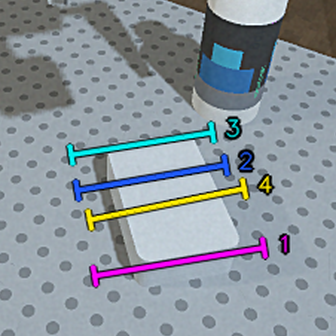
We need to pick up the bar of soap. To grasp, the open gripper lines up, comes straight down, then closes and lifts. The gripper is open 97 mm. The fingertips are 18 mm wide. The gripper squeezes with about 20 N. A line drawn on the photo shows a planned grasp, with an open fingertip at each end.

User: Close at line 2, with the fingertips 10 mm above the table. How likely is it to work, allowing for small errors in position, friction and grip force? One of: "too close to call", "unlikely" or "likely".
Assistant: likely
